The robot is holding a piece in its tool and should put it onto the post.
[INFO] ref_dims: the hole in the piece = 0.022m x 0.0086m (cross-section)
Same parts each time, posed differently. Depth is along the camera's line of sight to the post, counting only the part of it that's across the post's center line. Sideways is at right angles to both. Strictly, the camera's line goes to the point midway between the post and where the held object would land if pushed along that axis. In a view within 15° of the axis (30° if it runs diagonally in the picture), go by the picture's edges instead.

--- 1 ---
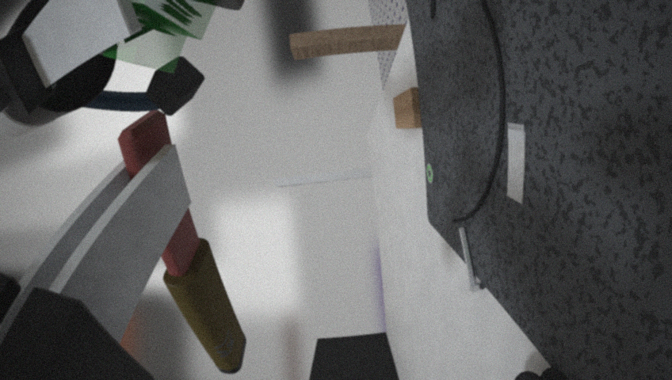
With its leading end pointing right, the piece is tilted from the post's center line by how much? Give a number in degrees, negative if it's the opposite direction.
-28.0
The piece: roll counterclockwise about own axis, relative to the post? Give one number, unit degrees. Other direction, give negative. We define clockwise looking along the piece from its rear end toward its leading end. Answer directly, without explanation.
1.6

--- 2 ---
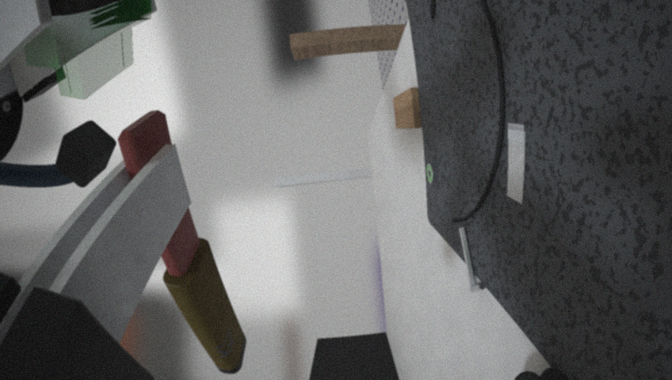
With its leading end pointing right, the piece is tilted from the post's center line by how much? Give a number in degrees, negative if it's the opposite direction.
-3.1
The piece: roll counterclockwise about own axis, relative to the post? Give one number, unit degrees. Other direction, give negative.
-3.1

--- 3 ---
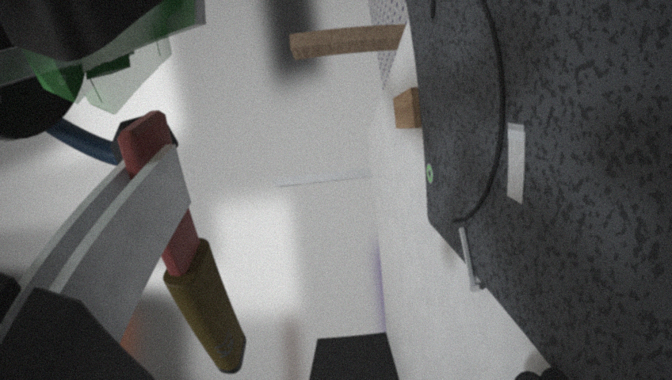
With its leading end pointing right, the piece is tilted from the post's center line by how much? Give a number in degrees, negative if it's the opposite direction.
8.1
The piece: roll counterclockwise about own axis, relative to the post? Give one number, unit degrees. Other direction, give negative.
-15.1

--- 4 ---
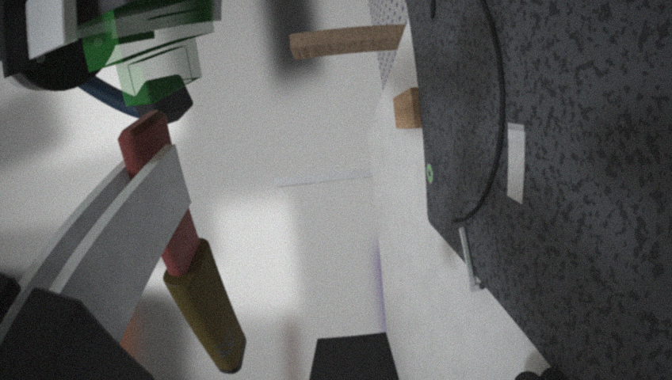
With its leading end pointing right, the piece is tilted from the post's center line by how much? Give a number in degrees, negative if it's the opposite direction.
3.8
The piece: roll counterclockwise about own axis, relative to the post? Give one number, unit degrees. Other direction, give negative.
-11.9

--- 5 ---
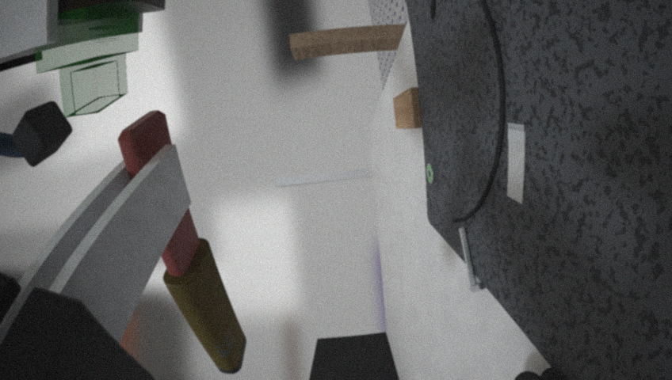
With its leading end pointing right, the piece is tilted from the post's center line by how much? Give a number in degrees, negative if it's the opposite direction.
-6.7
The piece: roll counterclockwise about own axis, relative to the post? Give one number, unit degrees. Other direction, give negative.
17.2

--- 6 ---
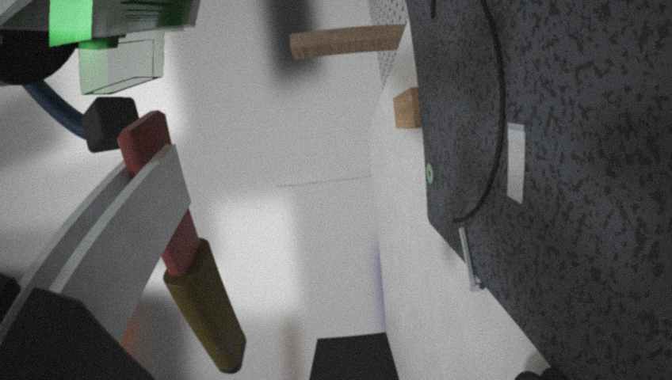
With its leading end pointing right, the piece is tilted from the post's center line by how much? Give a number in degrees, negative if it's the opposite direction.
-8.1
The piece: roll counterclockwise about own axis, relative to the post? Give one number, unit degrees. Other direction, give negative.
-2.4

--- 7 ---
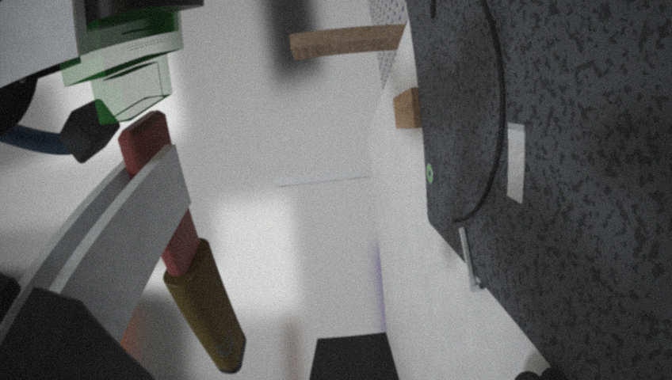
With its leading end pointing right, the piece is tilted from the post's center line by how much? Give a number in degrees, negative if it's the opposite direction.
0.0
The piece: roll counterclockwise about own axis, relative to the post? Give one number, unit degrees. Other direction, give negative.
0.0

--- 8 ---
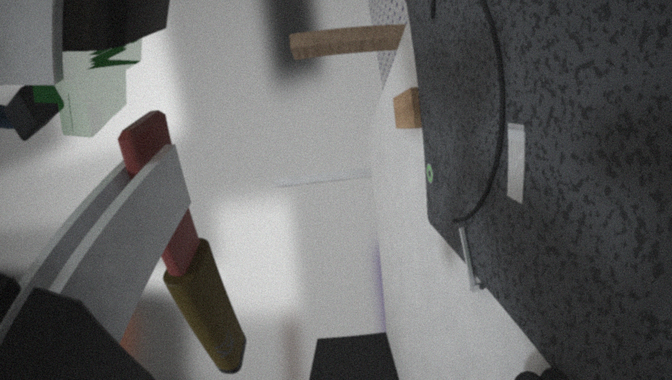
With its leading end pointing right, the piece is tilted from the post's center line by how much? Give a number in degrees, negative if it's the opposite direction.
-9.2
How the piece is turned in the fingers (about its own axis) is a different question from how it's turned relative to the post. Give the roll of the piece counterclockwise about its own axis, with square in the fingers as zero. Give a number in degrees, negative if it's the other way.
0.0
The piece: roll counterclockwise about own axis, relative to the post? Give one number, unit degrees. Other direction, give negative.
9.4
